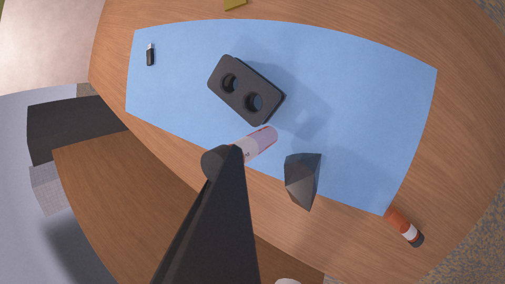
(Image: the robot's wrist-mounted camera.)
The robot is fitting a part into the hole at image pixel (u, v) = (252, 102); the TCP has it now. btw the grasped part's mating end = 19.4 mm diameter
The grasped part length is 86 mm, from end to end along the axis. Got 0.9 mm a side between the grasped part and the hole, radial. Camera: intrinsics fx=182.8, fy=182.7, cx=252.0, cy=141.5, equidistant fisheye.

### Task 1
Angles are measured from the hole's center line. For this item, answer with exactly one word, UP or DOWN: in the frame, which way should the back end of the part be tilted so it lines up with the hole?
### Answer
UP
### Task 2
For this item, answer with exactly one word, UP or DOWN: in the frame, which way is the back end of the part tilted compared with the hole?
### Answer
DOWN
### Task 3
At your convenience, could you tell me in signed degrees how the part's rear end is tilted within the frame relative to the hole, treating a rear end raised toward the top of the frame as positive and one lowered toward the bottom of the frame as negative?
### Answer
-2°
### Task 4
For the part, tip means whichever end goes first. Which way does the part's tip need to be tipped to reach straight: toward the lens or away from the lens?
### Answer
Away from the lens, by 6°.
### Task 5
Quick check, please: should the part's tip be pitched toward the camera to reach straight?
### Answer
No
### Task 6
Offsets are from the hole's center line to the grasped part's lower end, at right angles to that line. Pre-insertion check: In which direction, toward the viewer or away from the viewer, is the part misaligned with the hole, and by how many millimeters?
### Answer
Toward the viewer, 13.1 mm
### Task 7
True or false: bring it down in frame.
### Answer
False
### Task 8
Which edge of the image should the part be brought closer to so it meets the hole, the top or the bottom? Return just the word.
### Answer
top
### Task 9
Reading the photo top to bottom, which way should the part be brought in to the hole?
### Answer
Toward the top
